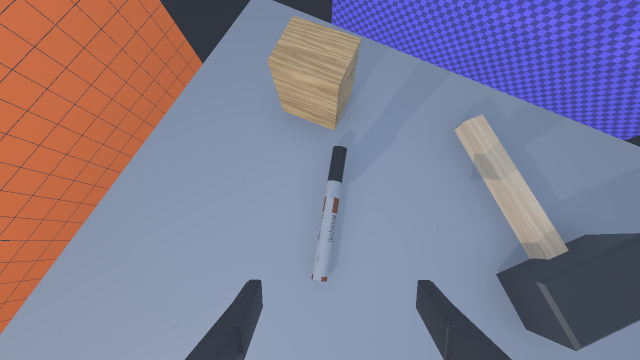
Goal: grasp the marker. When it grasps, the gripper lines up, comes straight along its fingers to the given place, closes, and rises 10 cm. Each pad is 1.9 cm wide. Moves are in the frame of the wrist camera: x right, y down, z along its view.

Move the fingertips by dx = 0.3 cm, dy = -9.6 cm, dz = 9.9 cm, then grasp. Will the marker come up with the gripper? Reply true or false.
true

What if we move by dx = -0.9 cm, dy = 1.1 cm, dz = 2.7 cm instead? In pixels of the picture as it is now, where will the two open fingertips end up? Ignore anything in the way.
[259, 291] and [392, 292]

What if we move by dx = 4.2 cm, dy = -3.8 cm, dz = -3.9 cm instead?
[323, 257] and [525, 257]

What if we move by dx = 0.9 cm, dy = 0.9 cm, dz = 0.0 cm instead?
[275, 306] and [429, 306]

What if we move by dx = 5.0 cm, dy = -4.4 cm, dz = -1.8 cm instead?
[334, 237] and [509, 236]

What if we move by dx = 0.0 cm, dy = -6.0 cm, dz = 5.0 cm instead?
[275, 201] and [394, 200]

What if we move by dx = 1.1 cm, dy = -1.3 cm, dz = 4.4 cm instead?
[286, 255] and [409, 255]

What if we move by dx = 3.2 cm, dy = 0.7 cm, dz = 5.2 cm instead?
[310, 274] and [428, 274]
